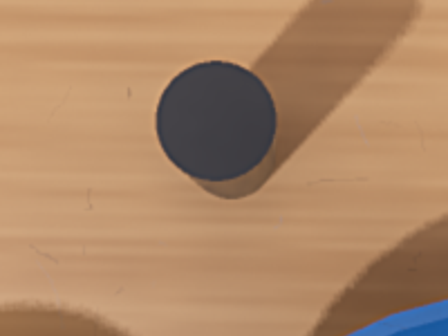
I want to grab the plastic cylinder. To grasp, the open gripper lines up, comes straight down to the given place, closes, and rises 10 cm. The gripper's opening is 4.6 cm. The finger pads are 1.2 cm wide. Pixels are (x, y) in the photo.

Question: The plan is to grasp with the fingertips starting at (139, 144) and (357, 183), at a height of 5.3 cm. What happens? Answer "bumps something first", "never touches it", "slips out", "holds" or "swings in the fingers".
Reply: holds
